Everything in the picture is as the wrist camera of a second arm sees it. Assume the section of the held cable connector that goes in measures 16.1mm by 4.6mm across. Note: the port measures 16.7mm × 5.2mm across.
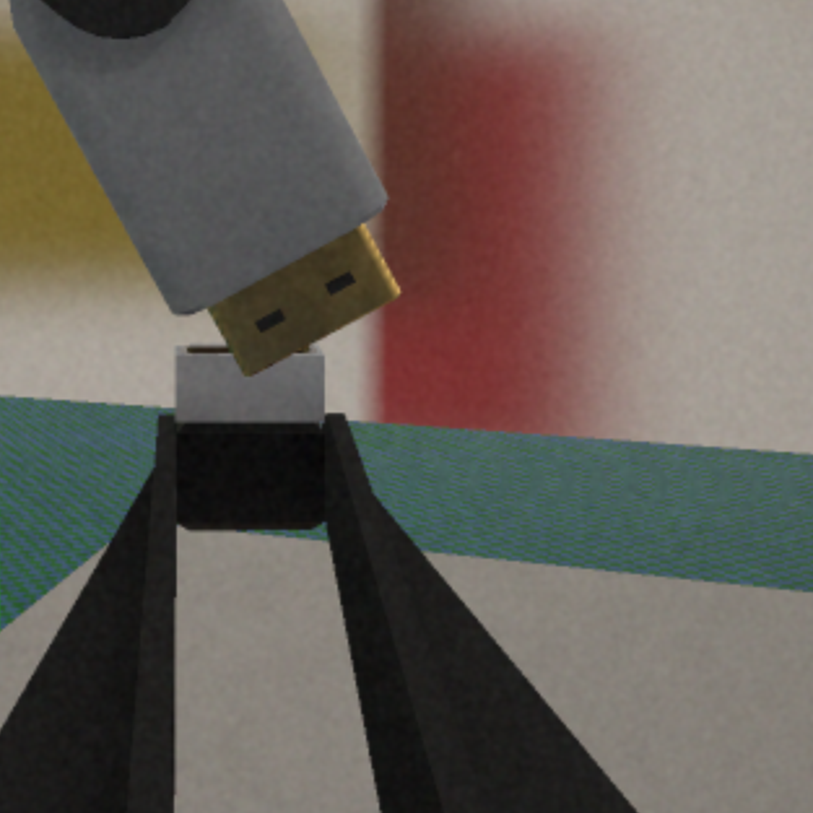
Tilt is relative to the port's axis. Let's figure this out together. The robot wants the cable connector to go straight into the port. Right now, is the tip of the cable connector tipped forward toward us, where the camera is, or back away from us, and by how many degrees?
Back away from us, 3.9 degrees.
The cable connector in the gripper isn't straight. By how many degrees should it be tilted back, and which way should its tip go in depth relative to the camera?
3.9°, tip toward the camera
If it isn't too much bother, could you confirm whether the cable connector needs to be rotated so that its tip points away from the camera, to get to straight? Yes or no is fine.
No
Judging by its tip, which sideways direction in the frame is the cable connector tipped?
Right
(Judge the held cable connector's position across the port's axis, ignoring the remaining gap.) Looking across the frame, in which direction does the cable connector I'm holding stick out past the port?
To the right.
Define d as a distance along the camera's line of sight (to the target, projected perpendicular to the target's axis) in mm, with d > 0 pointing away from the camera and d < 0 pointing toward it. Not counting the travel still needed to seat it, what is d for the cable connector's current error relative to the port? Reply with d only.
-52.1
